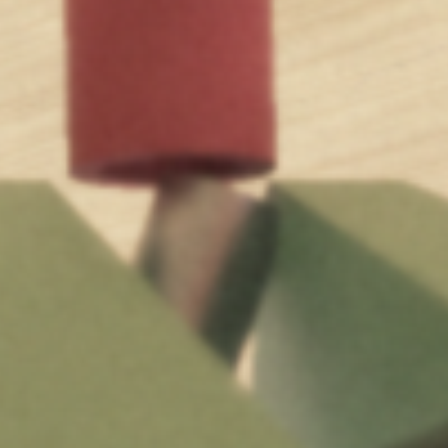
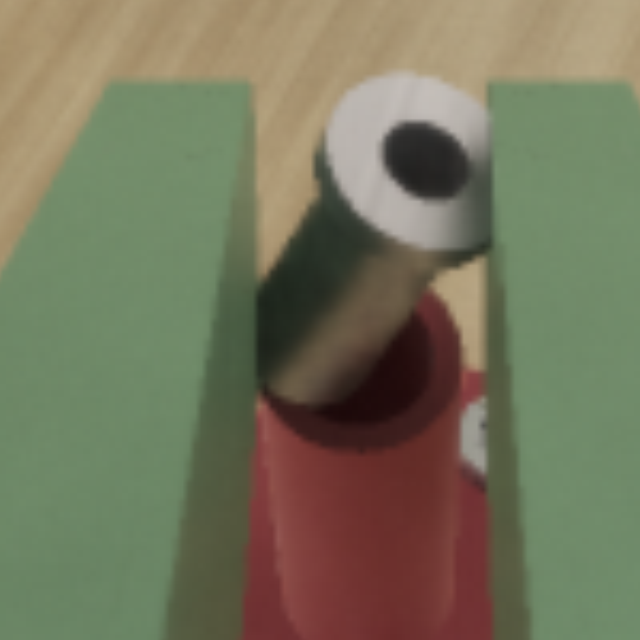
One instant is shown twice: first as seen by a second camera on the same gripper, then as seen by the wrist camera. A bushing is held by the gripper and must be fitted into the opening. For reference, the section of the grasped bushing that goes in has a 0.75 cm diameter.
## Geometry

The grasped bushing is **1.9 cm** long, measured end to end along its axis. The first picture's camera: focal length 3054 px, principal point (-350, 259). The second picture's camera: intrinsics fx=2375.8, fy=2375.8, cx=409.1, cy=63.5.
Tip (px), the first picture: (225, 197)
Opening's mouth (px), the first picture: (172, 171)
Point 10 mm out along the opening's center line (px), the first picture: (177, 351)
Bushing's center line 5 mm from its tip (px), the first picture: (195, 282)
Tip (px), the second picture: (305, 343)
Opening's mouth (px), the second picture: (358, 356)
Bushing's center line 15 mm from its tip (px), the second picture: (399, 200)
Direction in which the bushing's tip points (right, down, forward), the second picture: [-0.34, 0.56, 0.75]
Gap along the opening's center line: 1 mm
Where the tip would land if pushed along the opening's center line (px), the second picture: (306, 355)
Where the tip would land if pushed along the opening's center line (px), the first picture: (224, 171)
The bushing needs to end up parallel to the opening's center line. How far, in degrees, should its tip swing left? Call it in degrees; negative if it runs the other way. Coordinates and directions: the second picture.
-20
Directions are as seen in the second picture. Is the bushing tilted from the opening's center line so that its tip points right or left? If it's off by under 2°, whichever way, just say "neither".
Left
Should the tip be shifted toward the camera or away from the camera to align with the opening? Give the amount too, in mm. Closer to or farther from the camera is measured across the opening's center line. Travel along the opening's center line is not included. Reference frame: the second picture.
0 mm
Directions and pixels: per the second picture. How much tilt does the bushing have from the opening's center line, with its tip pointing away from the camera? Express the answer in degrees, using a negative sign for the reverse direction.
-2
